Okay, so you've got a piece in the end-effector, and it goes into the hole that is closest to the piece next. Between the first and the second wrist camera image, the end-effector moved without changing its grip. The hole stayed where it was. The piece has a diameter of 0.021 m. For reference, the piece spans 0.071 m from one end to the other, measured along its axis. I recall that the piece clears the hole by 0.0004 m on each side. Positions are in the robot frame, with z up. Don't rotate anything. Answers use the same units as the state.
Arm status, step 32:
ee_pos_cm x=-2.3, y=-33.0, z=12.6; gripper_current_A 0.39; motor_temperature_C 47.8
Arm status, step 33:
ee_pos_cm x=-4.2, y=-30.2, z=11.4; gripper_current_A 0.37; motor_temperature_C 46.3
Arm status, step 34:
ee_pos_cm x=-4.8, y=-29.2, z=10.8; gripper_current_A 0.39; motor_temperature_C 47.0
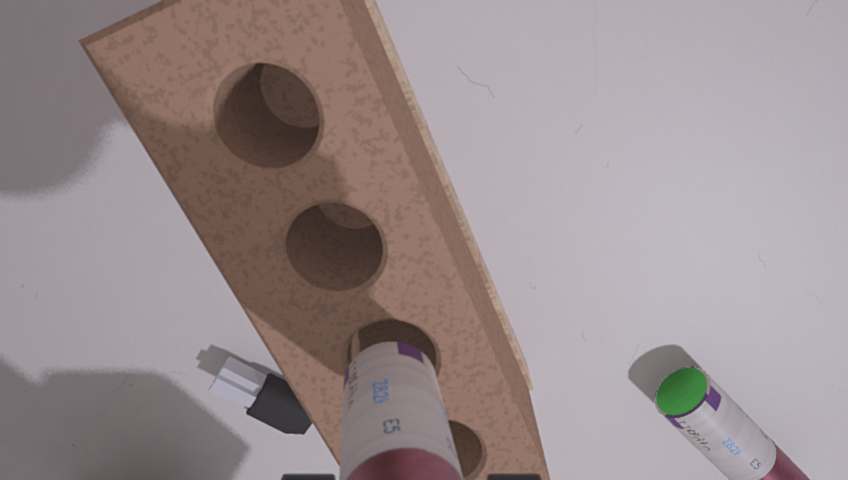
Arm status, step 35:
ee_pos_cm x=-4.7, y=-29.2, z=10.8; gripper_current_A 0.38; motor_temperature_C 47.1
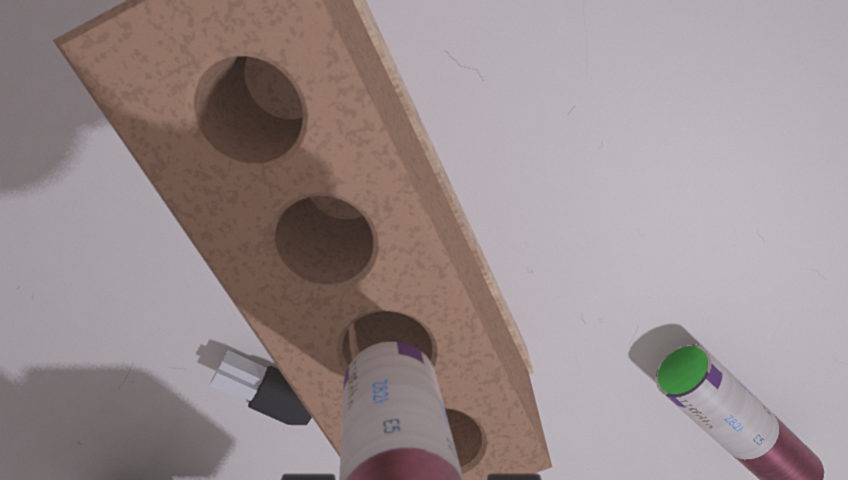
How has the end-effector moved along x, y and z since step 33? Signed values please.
x=-0.5, y=1.0, z=-0.6

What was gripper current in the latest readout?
0.38 A

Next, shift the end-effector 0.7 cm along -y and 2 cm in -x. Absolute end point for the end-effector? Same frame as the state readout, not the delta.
x=-6.7, y=-29.9, z=10.8
